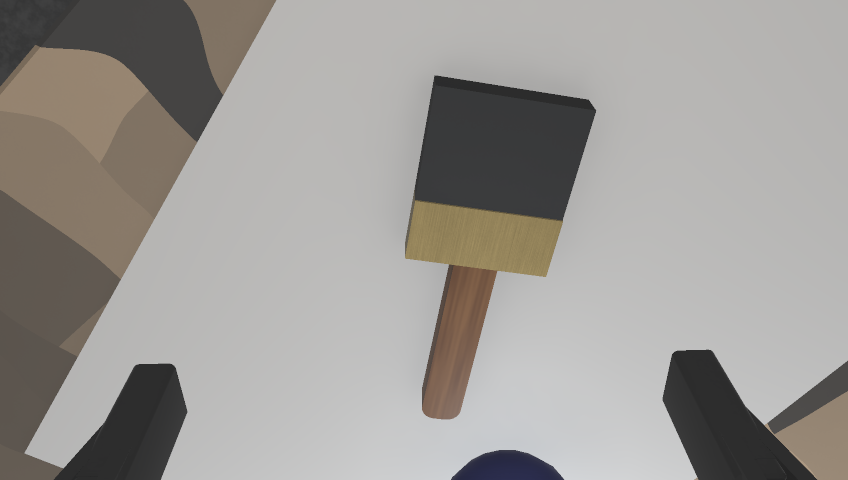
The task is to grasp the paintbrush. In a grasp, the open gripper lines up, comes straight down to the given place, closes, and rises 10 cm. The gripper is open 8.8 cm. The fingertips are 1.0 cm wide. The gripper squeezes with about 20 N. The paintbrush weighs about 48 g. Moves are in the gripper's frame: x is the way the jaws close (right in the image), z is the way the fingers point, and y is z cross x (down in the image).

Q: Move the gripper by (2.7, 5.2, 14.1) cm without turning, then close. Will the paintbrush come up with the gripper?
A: Yes.

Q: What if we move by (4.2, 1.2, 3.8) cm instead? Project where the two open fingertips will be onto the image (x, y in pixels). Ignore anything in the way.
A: (414, 310) and (779, 301)

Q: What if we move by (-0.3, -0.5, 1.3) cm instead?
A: (180, 322) and (633, 310)
